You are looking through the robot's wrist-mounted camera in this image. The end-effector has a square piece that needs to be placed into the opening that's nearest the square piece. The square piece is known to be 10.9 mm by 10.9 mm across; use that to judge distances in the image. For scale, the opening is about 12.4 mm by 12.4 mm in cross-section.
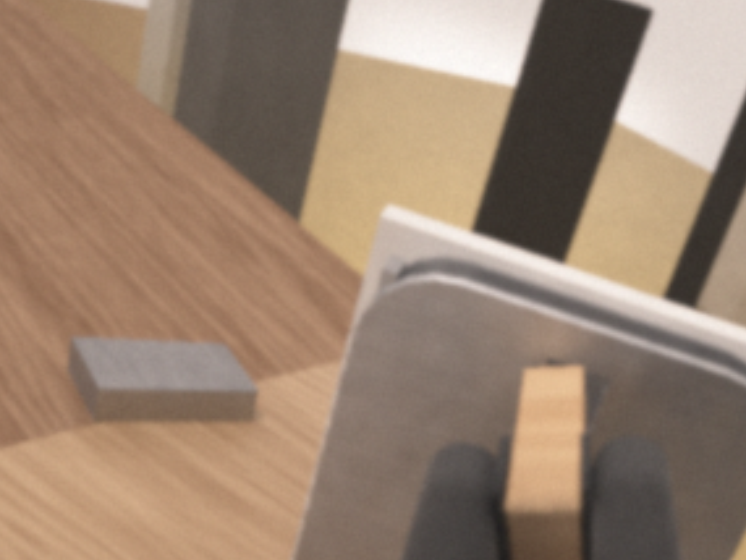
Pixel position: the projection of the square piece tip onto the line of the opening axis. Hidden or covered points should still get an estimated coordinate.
(568, 401)
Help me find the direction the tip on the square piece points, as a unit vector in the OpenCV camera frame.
[0.04, -0.48, 0.87]
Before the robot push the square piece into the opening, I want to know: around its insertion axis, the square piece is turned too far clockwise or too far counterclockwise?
Too far counterclockwise
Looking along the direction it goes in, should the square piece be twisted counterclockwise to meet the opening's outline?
No.
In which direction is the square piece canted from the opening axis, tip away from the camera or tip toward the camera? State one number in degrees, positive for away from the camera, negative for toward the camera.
0
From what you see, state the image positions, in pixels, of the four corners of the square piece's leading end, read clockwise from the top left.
(527, 370), (580, 367), (583, 416), (531, 418)
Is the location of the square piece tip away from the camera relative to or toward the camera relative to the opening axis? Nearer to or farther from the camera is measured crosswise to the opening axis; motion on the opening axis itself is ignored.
toward
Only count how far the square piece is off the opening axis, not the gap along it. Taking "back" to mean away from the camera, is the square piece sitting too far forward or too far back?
too far forward
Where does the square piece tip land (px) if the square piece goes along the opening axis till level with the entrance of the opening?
(556, 388)
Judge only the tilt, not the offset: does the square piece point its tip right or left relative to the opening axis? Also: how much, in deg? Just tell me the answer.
1 degree left
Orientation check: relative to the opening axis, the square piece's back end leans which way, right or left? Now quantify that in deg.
1 degree right
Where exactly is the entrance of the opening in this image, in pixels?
(569, 397)
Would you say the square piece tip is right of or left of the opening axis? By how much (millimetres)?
3 mm left
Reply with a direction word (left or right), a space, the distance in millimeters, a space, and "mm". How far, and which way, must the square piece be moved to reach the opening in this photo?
right 3 mm
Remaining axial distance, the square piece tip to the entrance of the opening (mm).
2 mm
